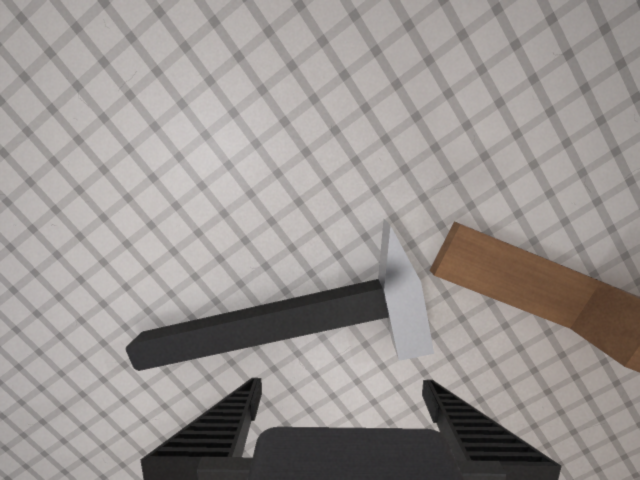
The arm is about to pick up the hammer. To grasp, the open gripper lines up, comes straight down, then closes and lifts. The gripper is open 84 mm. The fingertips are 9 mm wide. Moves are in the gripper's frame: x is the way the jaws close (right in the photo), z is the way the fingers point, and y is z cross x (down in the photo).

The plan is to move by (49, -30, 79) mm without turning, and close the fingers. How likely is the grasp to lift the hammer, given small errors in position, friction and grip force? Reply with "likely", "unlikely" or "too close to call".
likely

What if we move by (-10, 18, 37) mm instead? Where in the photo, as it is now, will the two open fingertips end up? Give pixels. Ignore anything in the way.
(258, 370) and (388, 372)

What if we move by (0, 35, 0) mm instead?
(264, 439) and (416, 441)
